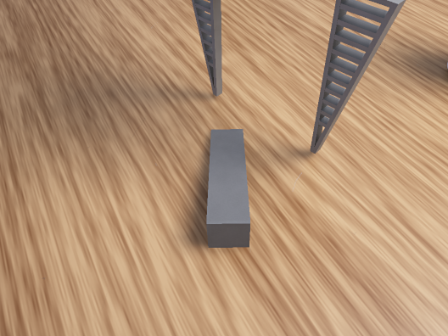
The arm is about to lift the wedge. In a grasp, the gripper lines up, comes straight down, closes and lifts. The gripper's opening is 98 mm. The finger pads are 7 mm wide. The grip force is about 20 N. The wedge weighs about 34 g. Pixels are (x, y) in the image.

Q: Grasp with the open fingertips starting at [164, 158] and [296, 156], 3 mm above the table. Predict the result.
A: It's held firmly, and lifts cleanly.
